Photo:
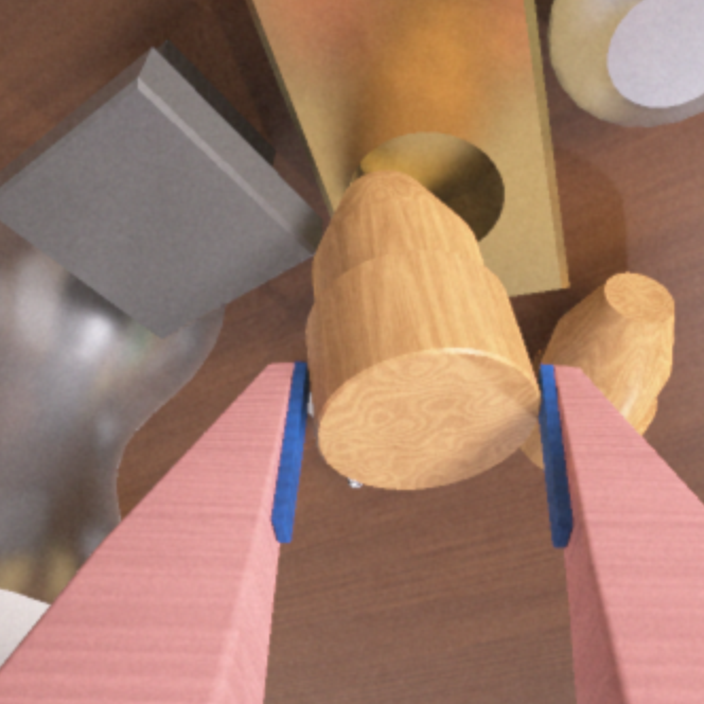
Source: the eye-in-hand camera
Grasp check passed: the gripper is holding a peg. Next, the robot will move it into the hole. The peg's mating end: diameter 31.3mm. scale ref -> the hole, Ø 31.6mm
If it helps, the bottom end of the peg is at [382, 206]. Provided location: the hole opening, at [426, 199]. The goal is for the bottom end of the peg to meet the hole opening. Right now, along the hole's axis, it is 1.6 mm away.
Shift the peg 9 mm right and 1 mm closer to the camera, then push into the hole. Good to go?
Not yet. Swing the peg's tail end 10° left, pivoting on its tip. Then make that move, and slide it straight in.
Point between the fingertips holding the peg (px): [422, 374]
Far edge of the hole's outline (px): [422, 258]
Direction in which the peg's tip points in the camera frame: [-0.14, -0.74, 0.66]
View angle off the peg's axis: 38°
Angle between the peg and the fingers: 10°
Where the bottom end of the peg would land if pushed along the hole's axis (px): [383, 201]
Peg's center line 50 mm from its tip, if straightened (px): [369, 402]
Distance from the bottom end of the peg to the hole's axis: 9 mm
